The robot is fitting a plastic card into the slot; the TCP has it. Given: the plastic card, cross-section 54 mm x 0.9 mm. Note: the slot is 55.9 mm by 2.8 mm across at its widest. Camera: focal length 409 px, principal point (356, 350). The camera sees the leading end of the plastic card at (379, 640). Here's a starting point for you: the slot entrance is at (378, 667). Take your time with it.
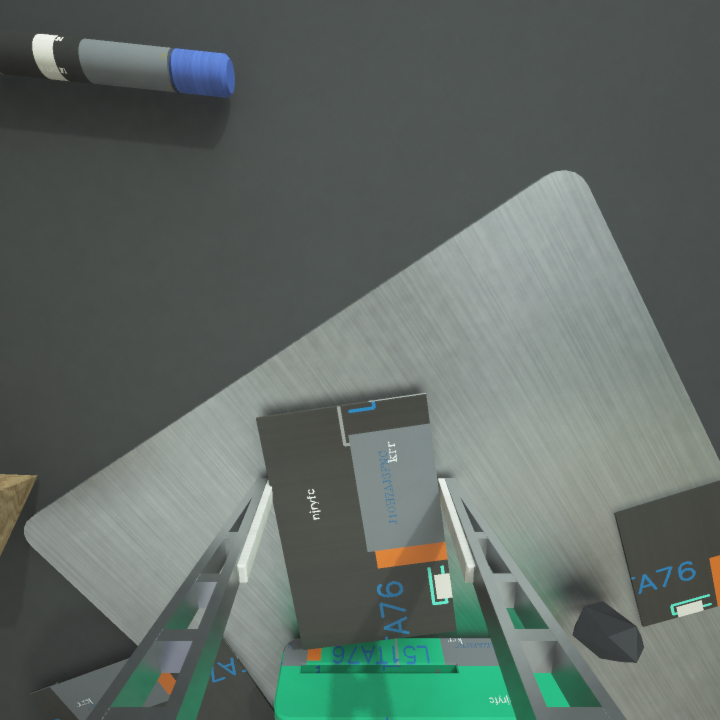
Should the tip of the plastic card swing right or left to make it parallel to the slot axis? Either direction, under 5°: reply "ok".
left

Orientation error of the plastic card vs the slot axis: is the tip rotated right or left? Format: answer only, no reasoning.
right

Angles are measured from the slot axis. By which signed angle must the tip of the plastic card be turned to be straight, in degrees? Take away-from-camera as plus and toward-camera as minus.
+6°

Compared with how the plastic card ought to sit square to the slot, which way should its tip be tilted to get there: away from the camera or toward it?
Away from the camera

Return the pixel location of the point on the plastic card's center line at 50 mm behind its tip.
(357, 509)

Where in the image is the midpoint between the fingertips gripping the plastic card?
(356, 484)

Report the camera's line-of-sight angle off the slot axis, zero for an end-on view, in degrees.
36°

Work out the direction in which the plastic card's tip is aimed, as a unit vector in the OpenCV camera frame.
[0.15, 0.97, 0.17]

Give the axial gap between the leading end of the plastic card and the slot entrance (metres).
0.0132 m

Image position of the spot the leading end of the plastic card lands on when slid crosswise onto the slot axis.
(379, 639)

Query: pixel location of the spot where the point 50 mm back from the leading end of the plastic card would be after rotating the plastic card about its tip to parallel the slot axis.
(381, 518)

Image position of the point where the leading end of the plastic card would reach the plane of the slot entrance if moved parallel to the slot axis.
(378, 668)
